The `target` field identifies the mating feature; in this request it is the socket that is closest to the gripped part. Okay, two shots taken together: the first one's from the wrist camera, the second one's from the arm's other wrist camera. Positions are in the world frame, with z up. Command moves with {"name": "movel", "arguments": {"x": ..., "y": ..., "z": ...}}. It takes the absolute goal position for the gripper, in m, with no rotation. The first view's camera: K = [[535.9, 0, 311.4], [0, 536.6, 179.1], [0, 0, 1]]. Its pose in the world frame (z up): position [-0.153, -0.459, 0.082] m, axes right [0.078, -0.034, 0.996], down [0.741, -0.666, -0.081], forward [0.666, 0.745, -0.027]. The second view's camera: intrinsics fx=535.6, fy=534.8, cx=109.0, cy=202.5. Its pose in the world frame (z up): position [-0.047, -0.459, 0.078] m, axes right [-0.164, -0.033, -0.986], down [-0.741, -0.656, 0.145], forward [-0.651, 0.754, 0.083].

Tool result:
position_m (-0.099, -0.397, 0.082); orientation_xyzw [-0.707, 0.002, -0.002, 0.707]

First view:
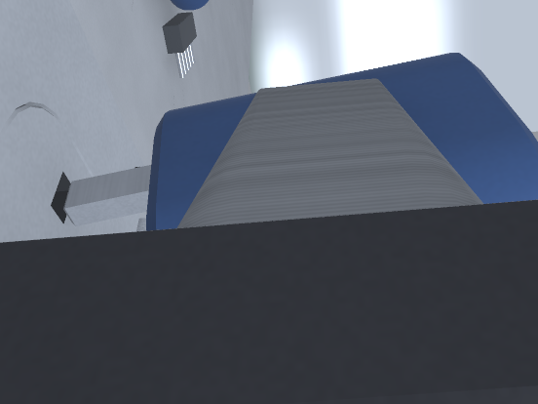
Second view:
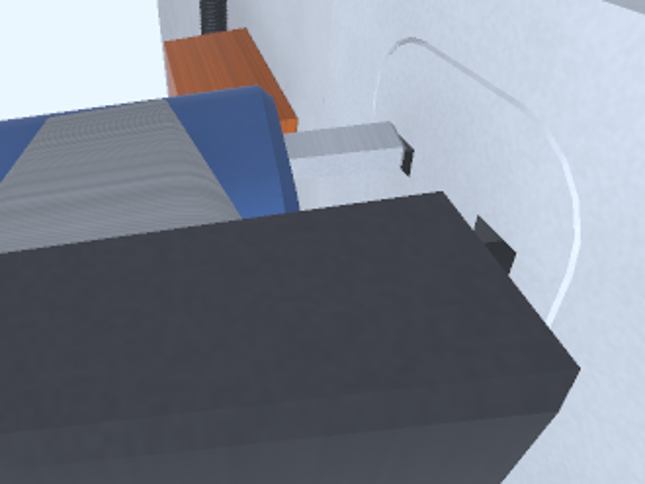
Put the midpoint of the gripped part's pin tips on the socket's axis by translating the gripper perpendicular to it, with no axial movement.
{"name": "movel", "arguments": {"x": -0.099, "y": -0.397, "z": 0.082}}
